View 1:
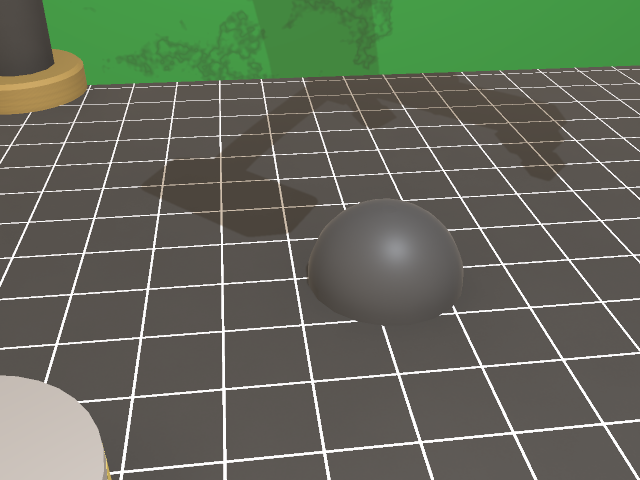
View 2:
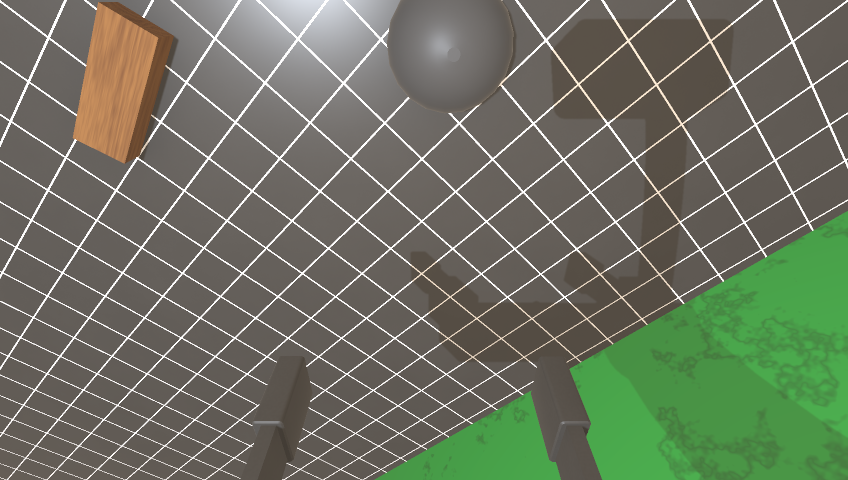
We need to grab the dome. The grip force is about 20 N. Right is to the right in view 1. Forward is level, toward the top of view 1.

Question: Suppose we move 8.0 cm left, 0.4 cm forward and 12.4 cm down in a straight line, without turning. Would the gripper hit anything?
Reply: No.
